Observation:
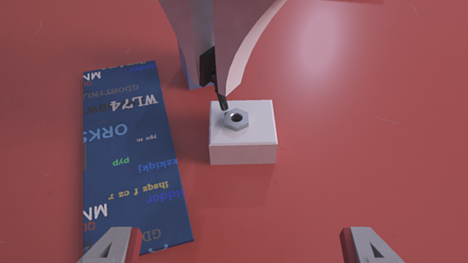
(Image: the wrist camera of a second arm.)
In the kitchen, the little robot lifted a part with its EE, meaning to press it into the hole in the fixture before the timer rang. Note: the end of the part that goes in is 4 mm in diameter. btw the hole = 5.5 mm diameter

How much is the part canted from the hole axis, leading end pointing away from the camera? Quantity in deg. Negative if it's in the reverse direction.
-10
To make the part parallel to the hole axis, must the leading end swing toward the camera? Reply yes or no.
No
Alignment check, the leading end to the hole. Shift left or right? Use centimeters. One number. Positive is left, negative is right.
-0.6
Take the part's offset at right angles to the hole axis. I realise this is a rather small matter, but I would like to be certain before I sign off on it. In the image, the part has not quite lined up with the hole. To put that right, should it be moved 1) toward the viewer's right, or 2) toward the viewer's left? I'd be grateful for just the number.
1
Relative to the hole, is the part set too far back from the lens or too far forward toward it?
Too far back from the lens, 6 mm.
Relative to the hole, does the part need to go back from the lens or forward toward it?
Forward toward the lens, 6 mm.
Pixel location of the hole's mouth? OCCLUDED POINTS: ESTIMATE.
(236,117)
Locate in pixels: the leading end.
(224,108)
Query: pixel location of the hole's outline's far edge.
(236,113)
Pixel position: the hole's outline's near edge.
(236,121)
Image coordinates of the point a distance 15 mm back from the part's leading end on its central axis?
(217,82)
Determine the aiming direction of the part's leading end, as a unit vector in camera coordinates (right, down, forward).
[0.19, 0.75, 0.63]
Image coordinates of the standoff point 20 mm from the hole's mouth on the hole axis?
(236,86)
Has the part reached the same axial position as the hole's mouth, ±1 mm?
Yes
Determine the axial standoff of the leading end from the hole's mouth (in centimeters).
0.1 cm
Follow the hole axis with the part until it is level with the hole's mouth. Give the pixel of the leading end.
(224,109)
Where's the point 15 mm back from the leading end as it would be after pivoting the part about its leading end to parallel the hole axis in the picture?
(223,85)
